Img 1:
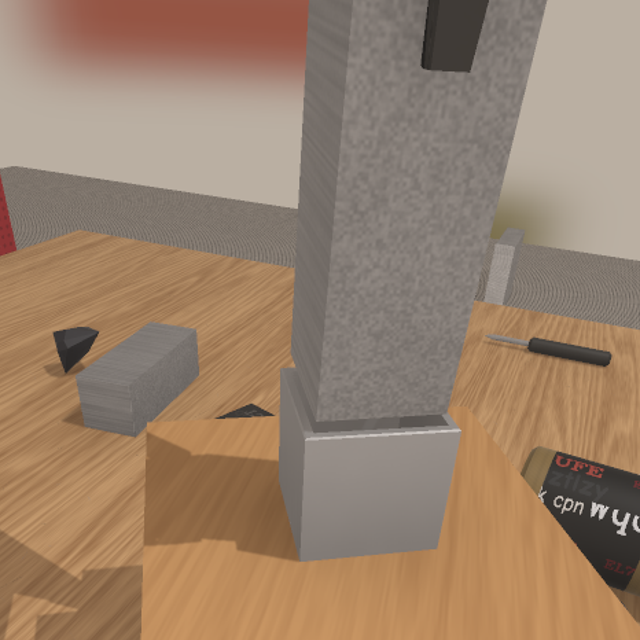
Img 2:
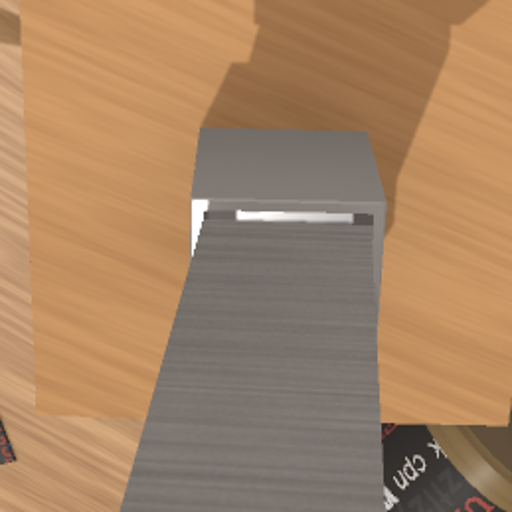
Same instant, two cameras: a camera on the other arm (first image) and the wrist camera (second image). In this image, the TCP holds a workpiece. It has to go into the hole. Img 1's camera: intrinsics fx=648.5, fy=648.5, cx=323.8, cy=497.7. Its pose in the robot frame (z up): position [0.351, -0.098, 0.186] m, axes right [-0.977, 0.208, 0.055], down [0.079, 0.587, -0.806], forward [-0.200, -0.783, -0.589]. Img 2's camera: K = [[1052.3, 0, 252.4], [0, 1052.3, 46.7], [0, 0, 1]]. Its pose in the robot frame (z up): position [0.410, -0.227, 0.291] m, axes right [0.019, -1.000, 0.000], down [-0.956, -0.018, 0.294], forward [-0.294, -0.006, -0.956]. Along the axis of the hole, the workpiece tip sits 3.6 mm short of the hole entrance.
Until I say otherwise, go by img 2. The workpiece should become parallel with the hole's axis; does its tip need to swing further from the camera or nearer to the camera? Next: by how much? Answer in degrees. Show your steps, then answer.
Tip at (285, 296)
50 mm back along its center line: (266, 480)
If it were straight, that would be at (296, 479)
The difference has a component of 0.5 px further from the camera
At about 5.89 px/mm, that's 0.5 / 5.89 = 0.1 mm
Its tail end leans asin(0.1 / 50) = 0° that way
Answer: 0°
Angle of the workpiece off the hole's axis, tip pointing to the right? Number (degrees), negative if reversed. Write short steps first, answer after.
Tip at (285, 296)
50 mm back along its center line: (266, 480)
If it were straight, that would be at (296, 479)
The difference has a component of 29.8 px to the left
At about 7.06 px/mm, that's 29.8 / 7.06 = 4.2 mm
Its tail end leans asin(4.2 / 50) = 5° that way, so its tip points to the right
Answer: 5
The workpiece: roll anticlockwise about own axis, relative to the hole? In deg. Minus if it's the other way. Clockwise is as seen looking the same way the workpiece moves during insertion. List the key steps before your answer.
Across its tip, its midline runs from (204, 292) to (368, 299)
Matched to the hole, that would run from (204, 290) to (368, 301)
So it's rolled about 1° anticlockwise
Answer: 1
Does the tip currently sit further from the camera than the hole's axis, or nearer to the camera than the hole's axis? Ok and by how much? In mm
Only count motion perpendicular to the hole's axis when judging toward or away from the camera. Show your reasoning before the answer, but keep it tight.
Img 2: tip at (285, 296), hole at (285, 288)
Img 1: tip at (364, 383), hole at (365, 396)
Let g be the gap along the axis, d the offset away from img 2's camera, and s the offset to the right in img 2
s ≈ 0.0 mm
In img 2 it looks 1.4 mm out along the axis: 0.5 g + 0.87 d = 1.4
In img 1 it looks 3.2 mm out along the axis: 0.89 g + 0.17 d + 0.42 s = 3.2
Solving: g = 3.7 mm, d = -0.5 mm
Answer: Nearer, 0.5 mm
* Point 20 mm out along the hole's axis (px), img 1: (373, 317)
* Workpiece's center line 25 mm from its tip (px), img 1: (378, 282)
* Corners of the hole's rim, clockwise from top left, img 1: (290, 370), (407, 366), (448, 425), (313, 433)
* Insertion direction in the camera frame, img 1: [-0.06, 0.81, 0.59]
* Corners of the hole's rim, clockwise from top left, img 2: (202, 210), (373, 214), (364, 362), (200, 358)
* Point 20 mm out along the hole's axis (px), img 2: (288, 347)
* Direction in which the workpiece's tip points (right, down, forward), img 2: [0.08, -0.30, 0.95]
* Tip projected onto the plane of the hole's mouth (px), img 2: (285, 286)
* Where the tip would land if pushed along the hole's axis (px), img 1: (363, 396)
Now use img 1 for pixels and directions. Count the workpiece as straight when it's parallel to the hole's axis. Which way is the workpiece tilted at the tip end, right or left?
Left
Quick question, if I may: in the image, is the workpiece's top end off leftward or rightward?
It is off 2° rightward.
